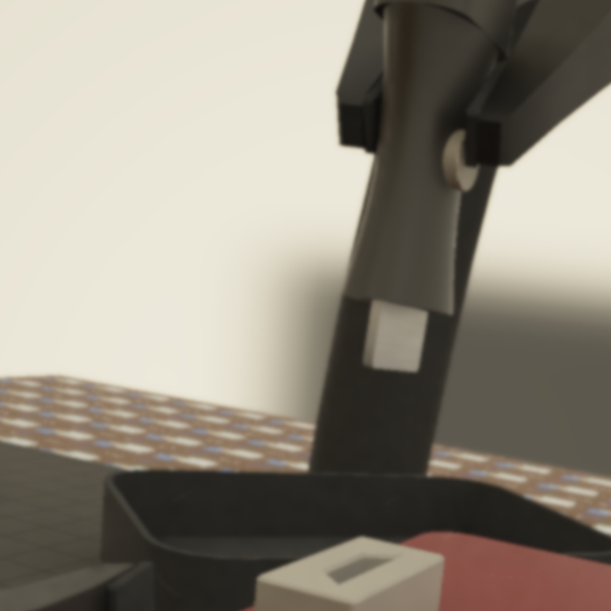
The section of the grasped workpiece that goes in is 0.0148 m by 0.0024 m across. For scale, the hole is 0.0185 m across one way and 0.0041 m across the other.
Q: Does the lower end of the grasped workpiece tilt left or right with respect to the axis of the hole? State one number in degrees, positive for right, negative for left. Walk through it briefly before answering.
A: Lower end at [387, 368]
30 mm back along its center line: [425, 138]
If it were straight, that would be at [413, 134]
The difference has a component of 13.2 px right
At about 7.76 px/mm, that's 13.2 / 7.76 = 1.7 mm
Its upper end leans asin(1.7 / 30) = 3° that way, so its lower end points left
Answer: -3

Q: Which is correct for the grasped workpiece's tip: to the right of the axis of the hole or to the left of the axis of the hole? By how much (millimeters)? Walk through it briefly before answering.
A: Lower end at [387, 368], hole at [357, 565]
Gap along the axis ≈ 28.2 mm
Pushed straight in, it lands at [366, 570]
Its miss has a component of 8.9 px right
Scale that way ≈ 7.15 px/mm
Offset = 8.9 / 7.15 = 1.2 mm
Answer: 1.2 mm right

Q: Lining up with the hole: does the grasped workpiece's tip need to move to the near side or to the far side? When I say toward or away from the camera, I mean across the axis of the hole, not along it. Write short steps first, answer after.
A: Lower end at [387, 368], hole at [357, 565]
Gap along the axis ≈ 28.2 mm
Pushed straight in, it lands at [366, 570]
Its miss has a component of 4.5 px to the near side
Scale that way ≈ 1.96 px/mm
Offset = 4.5 / 1.96 = 2.3 mm
Answer: far side

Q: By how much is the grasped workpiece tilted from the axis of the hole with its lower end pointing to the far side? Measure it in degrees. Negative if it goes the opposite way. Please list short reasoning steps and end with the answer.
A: Lower end at [387, 368]
30 mm back along its center line: [425, 138]
If it were straight, that would be at [413, 134]
The difference has a component of 1.7 px to the far side
At about 1.07 px/mm, that's 1.7 / 1.07 = 1.6 mm
Its upper end leans asin(1.6 / 30) = 3° that way, so its lower end points to the near side
Answer: -3
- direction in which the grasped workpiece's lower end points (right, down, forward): [-0.17, 0.98, 0.14]
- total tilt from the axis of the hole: 4°
